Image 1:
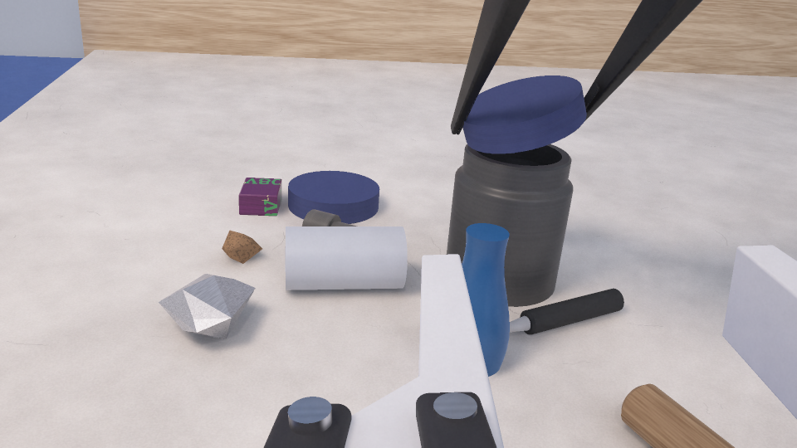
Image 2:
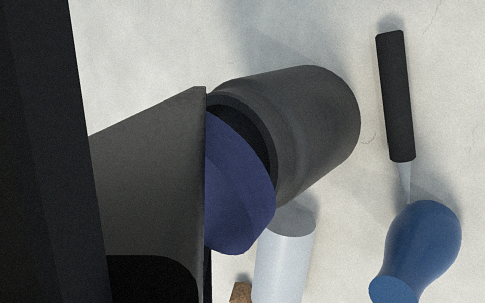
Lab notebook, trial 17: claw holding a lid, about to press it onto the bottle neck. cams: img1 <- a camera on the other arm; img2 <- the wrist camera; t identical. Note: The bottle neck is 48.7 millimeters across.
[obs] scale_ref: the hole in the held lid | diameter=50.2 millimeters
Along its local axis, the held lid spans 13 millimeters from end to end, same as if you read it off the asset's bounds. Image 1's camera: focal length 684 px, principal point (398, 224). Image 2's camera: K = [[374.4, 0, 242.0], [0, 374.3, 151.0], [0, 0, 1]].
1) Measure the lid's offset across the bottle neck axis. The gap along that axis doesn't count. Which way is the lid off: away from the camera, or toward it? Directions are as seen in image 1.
toward
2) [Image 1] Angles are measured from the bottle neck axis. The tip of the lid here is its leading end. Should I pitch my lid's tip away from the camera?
No.
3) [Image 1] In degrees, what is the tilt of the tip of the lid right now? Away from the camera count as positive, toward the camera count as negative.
+8°
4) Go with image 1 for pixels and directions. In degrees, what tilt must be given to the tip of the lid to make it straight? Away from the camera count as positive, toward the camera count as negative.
-8°
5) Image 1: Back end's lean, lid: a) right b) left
b
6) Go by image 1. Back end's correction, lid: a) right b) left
a
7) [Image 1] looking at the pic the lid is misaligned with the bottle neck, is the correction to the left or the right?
to the left
